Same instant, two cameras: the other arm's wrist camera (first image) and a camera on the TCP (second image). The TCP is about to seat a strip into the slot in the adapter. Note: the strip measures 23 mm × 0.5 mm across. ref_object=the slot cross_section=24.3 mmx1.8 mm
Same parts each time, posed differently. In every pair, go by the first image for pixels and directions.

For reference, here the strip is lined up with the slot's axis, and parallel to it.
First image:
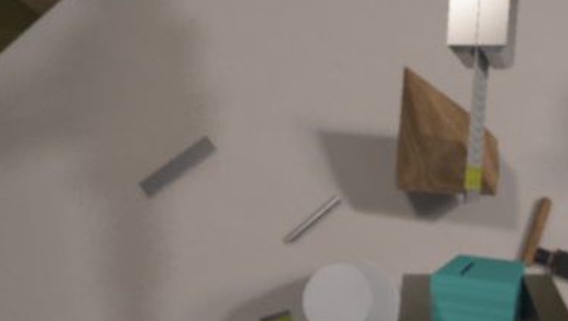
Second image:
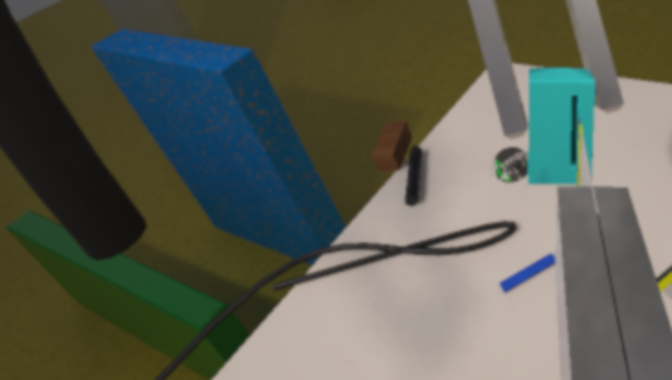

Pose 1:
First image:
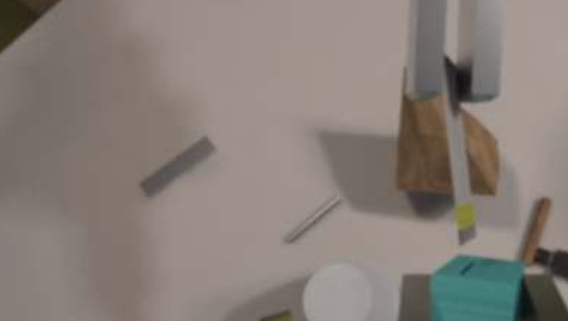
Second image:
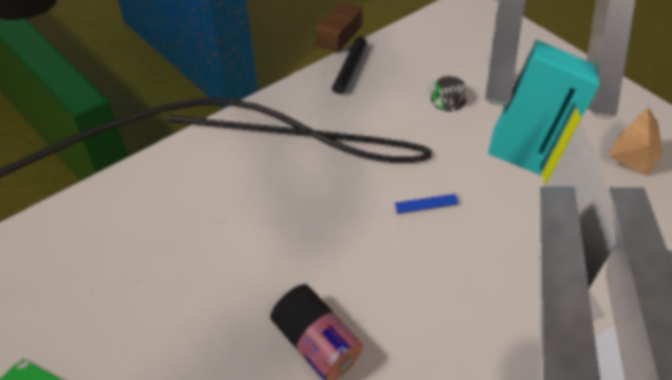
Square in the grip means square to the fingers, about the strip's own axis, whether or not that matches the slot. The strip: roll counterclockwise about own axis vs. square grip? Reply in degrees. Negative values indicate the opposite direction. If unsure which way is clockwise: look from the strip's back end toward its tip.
-24
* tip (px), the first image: (468, 240)
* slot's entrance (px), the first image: (467, 266)
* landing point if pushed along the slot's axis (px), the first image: (466, 266)
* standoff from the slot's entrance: 0.0071 m

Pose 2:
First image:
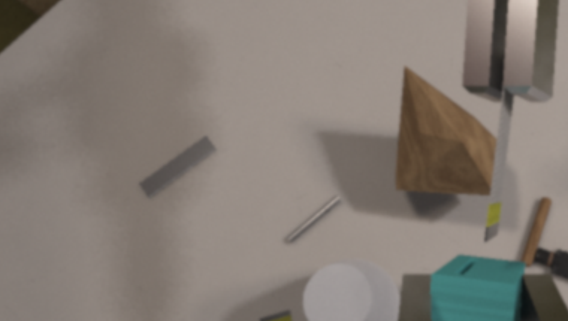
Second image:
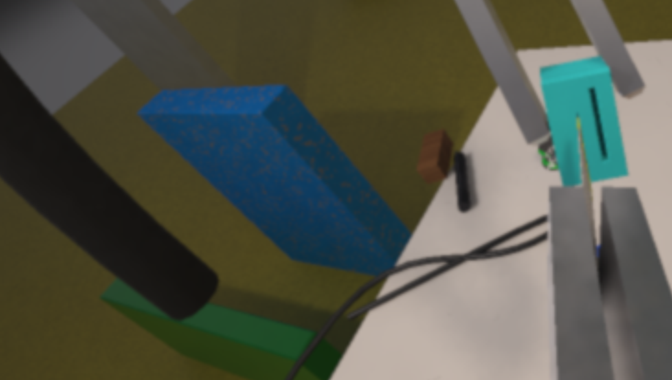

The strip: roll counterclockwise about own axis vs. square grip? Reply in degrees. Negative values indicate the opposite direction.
11
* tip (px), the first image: (491, 238)
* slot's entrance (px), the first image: (467, 266)
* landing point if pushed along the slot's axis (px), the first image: (489, 267)
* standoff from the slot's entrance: 0.0082 m
